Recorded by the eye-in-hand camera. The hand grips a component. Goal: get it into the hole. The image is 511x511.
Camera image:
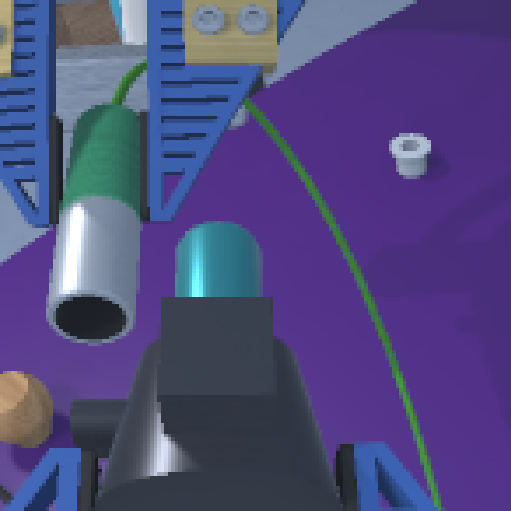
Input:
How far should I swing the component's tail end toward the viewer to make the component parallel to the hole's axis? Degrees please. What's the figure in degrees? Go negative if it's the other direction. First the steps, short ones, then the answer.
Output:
If it were straight, the component would be seen about 48° from end-on
It's seen about 51° from end-on
Its tail end leans 51 - 48 = 3° away from the viewer, so its leading end points toward the viewer
Answer: 3
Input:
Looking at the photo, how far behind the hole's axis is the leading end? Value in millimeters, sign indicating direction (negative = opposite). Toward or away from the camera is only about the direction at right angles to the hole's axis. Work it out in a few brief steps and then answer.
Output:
Leading end at [218, 244], hole at [90, 319]
Gap along the axis ≈ 2.0 mm
Pushed straight in, it lands at [218, 234]
Its miss has a component of 89.7 px toward the viewer
Scale that way ≈ 4.07 px/mm
Offset = 89.7 / 4.07 = 22.0 mm
Answer: -22.0
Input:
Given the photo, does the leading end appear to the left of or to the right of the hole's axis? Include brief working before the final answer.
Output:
Leading end at [218, 244], hole at [90, 319]
Gap along the axis ≈ 2.0 mm
Pushed straight in, it lands at [218, 234]
Its miss has a component of 123.4 px to the right
Scale that way ≈ 6.36 px/mm
Offset = 123.4 / 6.36 = 19.4 mm
Answer: right
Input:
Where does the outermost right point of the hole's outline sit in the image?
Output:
[127, 320]
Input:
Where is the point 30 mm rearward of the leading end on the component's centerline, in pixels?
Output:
[218, 431]
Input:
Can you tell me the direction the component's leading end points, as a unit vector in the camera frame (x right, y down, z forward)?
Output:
[-0.01, -0.90, 0.44]
